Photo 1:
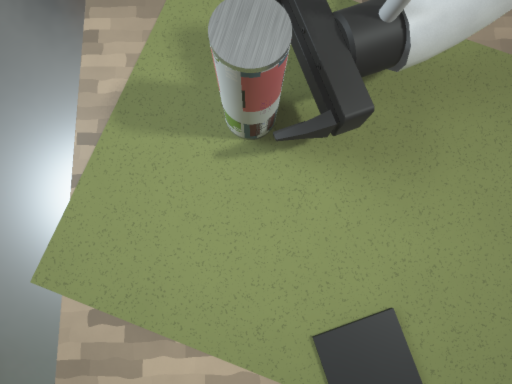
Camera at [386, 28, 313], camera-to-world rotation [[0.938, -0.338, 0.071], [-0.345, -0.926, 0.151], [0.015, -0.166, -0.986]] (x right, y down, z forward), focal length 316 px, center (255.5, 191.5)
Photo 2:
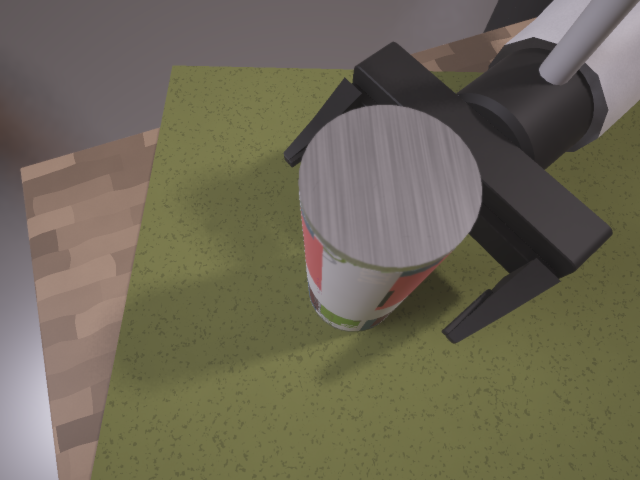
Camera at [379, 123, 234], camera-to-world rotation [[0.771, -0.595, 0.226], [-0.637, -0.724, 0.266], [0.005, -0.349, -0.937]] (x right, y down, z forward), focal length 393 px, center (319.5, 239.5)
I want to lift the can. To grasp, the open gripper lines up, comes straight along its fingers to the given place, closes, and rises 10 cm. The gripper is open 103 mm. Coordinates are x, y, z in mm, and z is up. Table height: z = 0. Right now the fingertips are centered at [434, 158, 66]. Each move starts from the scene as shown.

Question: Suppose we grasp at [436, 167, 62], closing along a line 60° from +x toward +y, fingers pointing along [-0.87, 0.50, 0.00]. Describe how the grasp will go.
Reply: It's held firmly, and lifts cleanly.

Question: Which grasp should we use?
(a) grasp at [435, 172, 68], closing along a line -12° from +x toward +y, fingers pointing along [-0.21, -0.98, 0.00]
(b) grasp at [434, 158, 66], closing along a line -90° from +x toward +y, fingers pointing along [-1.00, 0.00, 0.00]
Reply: (b)

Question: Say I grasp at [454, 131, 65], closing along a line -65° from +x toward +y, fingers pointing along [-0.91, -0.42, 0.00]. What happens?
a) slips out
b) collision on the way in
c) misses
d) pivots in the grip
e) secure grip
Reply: b

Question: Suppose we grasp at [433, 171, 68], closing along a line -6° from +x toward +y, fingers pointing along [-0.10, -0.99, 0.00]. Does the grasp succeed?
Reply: No

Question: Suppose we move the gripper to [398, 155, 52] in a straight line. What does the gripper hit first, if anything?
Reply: The can

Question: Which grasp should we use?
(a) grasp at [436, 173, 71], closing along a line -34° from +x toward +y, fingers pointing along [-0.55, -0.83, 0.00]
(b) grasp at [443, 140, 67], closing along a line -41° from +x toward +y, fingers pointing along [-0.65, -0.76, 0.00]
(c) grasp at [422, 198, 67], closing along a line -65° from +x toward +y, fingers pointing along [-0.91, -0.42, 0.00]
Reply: (b)
